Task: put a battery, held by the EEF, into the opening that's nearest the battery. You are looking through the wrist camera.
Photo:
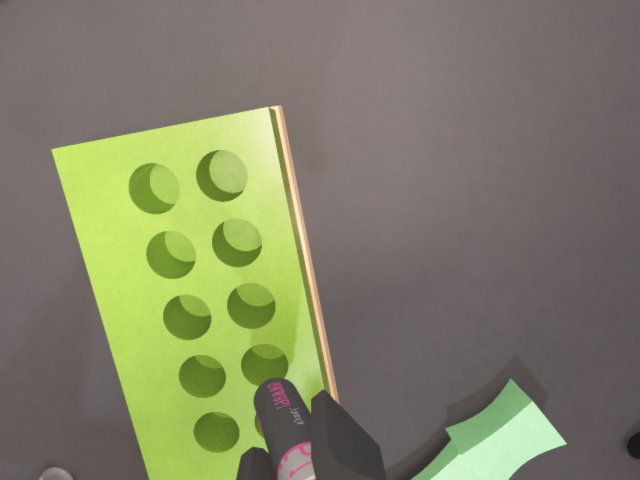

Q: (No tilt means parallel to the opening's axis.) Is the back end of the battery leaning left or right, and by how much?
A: Right, 11.5°
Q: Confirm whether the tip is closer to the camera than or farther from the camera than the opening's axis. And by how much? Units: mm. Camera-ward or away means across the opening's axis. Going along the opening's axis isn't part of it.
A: farther, 2.7 mm
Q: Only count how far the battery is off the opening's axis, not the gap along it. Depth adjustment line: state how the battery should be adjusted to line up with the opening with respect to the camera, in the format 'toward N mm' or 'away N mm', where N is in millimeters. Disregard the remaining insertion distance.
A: toward 2.7 mm
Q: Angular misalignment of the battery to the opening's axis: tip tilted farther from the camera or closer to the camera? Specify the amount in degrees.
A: farther, 10.6°
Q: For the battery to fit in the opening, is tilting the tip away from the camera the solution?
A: No
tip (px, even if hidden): [275, 399]
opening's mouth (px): [264, 365]
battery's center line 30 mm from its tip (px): [303, 462]
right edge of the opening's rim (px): [288, 369]
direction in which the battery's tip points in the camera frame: [-0.22, -0.08, 0.97]
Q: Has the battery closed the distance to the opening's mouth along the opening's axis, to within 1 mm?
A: no
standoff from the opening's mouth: 10.2 mm
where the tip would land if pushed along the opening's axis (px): [278, 378]
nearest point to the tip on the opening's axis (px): [260, 386]
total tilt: 15.6°
